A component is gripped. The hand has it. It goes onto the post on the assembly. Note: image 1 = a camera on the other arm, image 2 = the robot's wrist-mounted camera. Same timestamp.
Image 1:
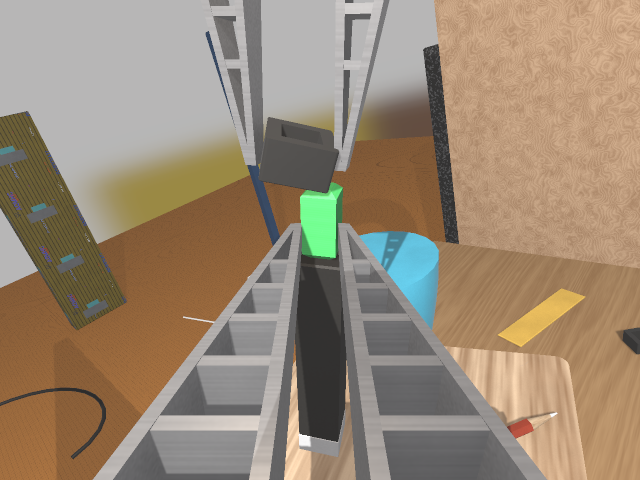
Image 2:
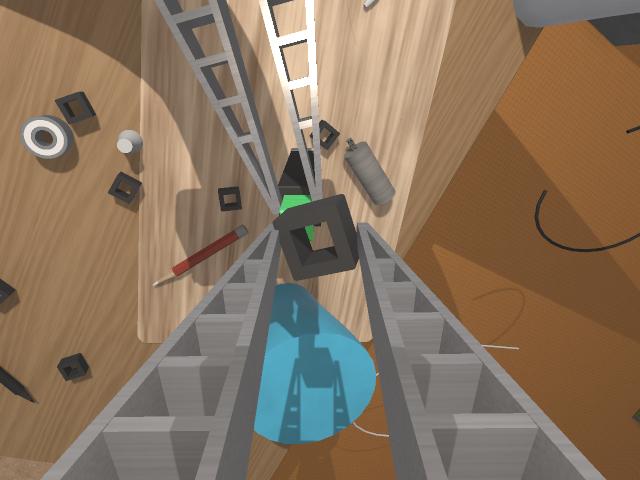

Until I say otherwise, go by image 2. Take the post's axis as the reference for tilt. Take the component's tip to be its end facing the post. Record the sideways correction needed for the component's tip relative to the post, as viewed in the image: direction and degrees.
Left, 15°

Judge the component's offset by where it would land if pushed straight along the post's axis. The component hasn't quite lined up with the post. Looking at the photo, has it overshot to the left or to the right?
It has overshot to the right.

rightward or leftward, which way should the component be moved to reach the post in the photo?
leftward

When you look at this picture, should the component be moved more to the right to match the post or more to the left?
left

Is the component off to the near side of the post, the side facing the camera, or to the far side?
near

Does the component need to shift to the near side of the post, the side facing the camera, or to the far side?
far

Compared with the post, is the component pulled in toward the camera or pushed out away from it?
Pulled in

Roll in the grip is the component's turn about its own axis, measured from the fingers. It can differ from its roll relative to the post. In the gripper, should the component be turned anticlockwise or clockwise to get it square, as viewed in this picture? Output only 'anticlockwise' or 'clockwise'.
clockwise

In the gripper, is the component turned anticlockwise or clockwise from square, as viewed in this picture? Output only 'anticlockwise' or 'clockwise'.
anticlockwise

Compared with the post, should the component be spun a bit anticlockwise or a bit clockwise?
clockwise

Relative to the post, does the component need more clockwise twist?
Yes.
